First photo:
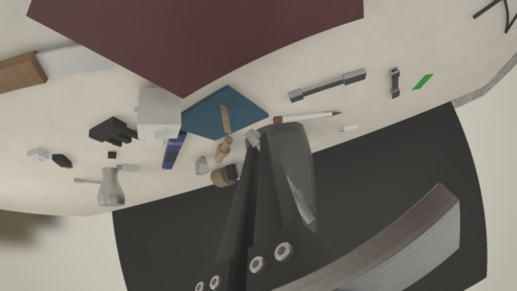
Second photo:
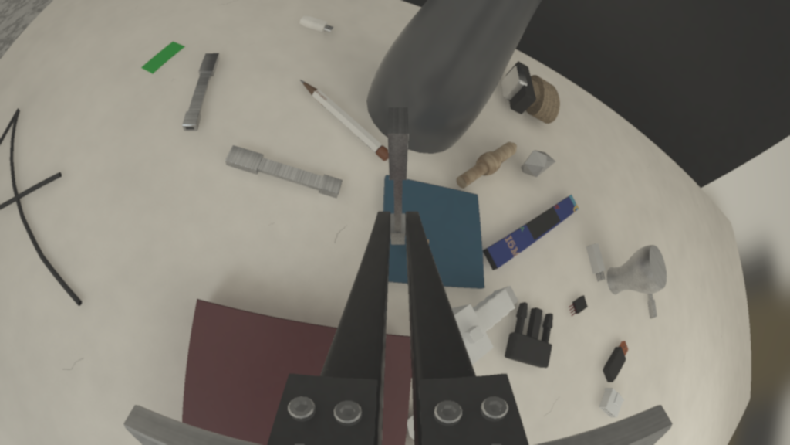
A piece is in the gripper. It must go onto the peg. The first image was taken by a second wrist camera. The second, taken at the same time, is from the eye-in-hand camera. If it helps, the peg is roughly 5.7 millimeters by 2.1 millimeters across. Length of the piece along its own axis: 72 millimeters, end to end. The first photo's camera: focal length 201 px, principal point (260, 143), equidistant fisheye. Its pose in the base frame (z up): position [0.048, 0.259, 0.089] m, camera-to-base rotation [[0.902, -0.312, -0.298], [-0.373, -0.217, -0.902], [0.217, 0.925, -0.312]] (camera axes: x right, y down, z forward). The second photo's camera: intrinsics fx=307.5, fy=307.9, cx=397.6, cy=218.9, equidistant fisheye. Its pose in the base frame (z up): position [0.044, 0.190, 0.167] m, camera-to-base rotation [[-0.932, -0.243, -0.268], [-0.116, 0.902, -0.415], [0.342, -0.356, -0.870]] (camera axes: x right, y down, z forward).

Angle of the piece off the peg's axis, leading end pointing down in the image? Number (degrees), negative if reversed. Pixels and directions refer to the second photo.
+8
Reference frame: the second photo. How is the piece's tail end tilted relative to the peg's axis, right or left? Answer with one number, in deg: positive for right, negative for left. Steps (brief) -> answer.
Leading end at (398, 235)
50 mm back along its center line: (398, 168)
If it were straight, that would be at (447, 189)
The difference has a component of 45.9 px left
At about 2.71 px/mm, that's 45.9 / 2.71 = 16.9 mm
Its tail end leans asin(16.9 / 50) = 20° that way, so its leading end points right
=> -20
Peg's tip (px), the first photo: (227, 132)
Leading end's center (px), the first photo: (250, 132)
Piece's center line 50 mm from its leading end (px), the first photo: (293, 191)
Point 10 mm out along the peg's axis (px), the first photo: (230, 144)
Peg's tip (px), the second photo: (427, 244)
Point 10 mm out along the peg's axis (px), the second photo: (435, 238)
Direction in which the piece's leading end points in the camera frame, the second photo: [0.00, 0.50, 0.87]
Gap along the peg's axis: 7.6 mm
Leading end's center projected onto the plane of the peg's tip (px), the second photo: (392, 239)
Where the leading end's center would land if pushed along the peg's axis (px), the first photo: (248, 122)
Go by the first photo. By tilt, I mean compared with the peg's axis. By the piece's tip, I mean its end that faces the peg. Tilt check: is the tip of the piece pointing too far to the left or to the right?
left
